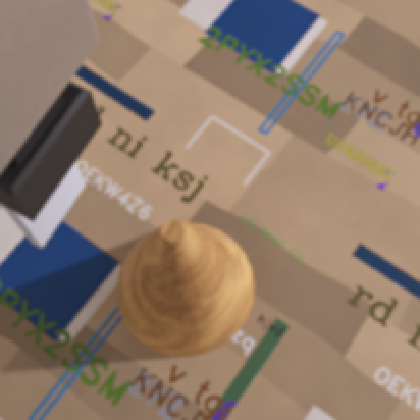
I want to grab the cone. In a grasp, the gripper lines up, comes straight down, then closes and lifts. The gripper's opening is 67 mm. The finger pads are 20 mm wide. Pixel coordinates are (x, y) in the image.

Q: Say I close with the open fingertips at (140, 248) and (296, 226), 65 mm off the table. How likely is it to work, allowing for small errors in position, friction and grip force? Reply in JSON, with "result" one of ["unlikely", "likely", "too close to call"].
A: {"result": "likely"}
